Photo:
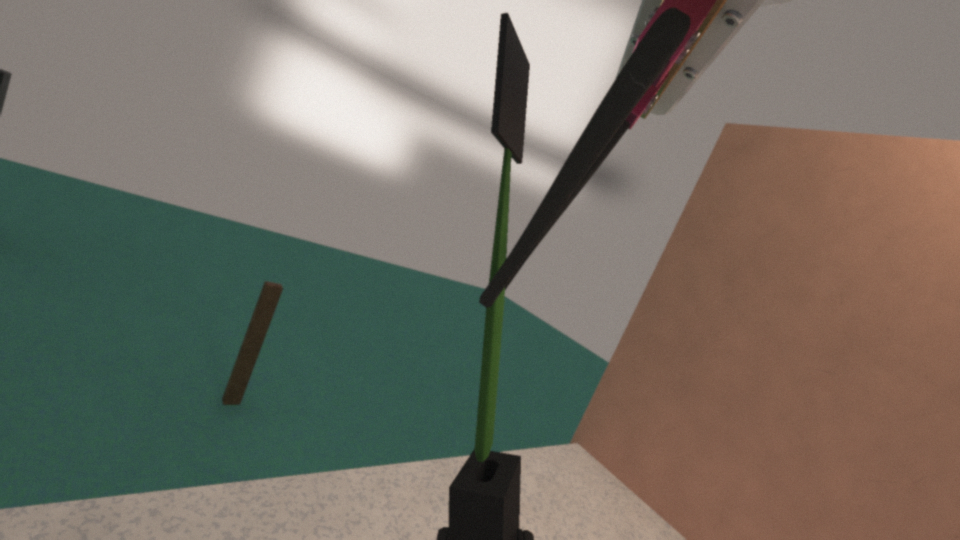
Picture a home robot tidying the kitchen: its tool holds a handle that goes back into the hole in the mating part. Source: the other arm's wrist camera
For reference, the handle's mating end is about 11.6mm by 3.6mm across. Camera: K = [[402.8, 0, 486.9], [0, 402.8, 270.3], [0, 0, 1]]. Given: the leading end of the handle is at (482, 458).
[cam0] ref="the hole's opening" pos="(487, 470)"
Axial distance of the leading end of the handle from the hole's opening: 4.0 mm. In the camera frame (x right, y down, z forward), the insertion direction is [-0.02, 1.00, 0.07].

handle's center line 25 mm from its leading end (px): (489, 383)
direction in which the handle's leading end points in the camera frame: [-0.08, 1.00, -0.05]
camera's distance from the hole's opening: 15.1 cm
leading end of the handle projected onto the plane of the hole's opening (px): (482, 469)

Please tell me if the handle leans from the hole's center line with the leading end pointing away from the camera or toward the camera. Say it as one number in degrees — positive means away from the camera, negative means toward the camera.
-6.5

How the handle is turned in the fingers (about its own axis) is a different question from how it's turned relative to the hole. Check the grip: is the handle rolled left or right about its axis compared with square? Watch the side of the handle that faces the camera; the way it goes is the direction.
left

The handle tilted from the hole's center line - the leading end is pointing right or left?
left

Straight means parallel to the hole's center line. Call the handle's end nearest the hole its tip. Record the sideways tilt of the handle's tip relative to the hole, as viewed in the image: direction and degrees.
Left, 3.6°

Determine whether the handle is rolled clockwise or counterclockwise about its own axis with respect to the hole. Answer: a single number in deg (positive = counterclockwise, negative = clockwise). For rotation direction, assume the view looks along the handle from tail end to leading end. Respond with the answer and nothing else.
-3.4
